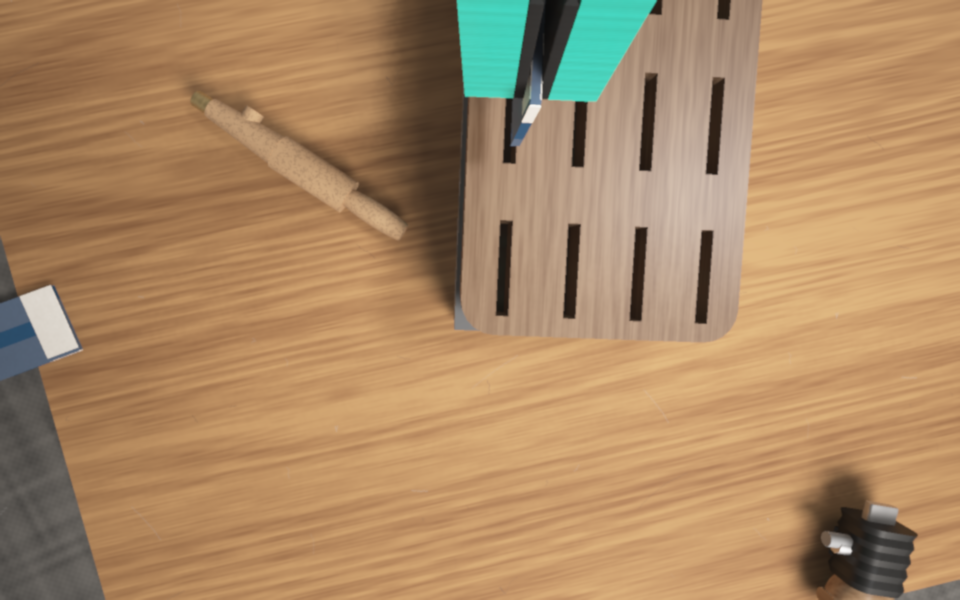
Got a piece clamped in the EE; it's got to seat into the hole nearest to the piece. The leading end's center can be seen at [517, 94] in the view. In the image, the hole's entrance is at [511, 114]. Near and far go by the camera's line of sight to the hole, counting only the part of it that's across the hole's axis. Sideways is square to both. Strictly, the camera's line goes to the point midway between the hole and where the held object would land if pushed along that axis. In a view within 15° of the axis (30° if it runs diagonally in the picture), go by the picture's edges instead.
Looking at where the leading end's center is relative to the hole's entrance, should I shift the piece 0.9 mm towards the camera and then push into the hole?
Yes. It's already straight, so go ahead.
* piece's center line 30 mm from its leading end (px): [537, 41]
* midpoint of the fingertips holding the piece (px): [532, 52]
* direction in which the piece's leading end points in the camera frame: [-0.05, -0.06, 1.00]
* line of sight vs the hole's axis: 16°
